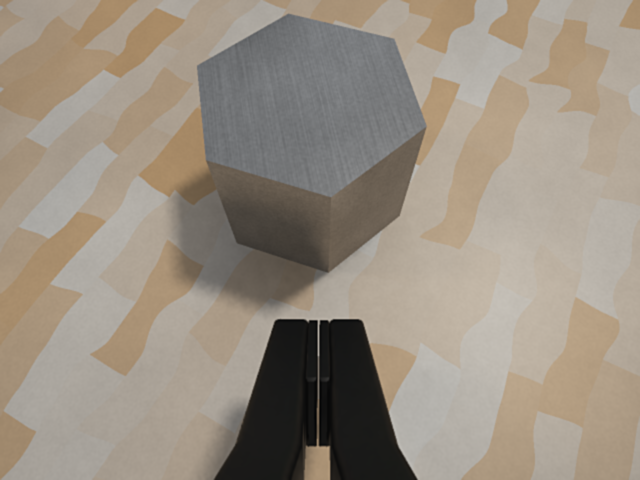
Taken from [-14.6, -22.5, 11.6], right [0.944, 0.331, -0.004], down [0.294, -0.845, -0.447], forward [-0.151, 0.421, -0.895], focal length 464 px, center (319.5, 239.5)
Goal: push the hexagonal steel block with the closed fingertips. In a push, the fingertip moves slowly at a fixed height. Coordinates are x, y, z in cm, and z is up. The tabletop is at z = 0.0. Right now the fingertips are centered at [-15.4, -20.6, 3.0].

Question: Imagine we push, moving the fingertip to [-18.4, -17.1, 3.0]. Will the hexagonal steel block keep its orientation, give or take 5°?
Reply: No.

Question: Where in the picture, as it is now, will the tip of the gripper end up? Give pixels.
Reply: [242, 160]

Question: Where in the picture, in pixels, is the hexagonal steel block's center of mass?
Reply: [309, 149]

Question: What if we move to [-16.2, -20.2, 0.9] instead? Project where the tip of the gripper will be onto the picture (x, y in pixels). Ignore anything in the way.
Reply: [291, 343]

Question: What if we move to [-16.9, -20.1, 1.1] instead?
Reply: [262, 327]
